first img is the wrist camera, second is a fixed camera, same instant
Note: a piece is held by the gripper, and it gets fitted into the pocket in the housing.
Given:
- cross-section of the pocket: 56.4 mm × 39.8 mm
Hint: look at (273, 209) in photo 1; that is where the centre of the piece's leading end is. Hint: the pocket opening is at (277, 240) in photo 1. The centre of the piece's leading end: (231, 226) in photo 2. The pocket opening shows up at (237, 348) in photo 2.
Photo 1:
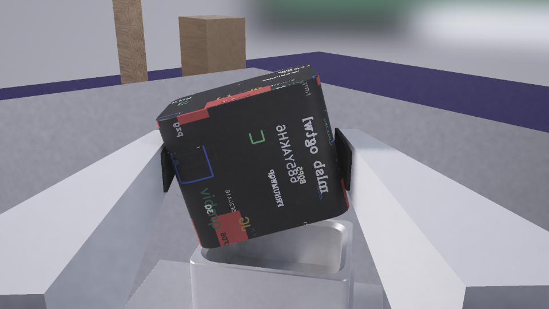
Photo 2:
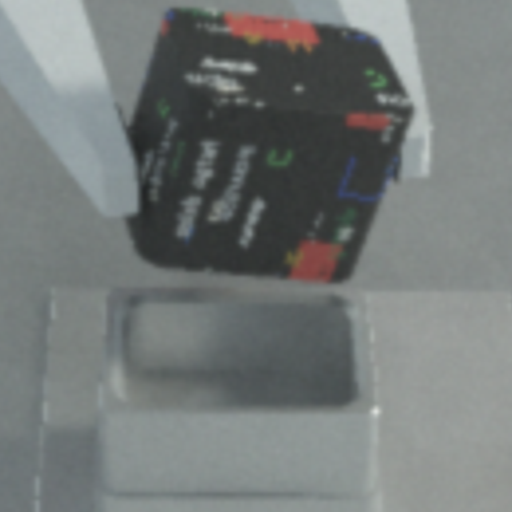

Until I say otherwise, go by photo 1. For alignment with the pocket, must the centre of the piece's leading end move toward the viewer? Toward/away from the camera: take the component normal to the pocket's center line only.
no

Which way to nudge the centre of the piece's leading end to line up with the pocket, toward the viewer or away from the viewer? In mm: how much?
away, 17 mm

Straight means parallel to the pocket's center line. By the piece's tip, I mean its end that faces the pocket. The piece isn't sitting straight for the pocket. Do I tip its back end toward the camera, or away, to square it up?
Toward

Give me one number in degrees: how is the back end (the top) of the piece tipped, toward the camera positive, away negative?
-2°

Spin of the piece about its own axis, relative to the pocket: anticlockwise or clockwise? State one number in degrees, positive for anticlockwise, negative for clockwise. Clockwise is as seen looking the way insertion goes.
13

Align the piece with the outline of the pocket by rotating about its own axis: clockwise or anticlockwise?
clockwise

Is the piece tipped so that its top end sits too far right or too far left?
left

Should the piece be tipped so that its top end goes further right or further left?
right

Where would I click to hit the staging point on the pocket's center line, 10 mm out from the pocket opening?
(277, 219)

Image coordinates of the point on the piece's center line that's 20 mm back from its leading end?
(259, 162)

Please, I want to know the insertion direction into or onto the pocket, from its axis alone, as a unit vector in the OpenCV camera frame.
[0.00, 0.94, 0.35]

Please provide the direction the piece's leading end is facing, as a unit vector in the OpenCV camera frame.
[0.26, 0.92, 0.30]

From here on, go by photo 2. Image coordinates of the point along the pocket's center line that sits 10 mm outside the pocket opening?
(238, 315)

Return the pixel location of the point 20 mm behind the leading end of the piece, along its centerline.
(255, 160)

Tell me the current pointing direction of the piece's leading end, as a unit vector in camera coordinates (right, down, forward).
[-0.24, 0.82, 0.51]

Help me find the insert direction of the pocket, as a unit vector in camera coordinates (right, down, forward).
[0.02, 0.84, 0.53]

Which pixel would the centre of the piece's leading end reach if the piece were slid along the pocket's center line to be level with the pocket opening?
(231, 304)

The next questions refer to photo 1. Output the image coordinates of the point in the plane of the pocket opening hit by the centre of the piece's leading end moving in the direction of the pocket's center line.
(272, 262)
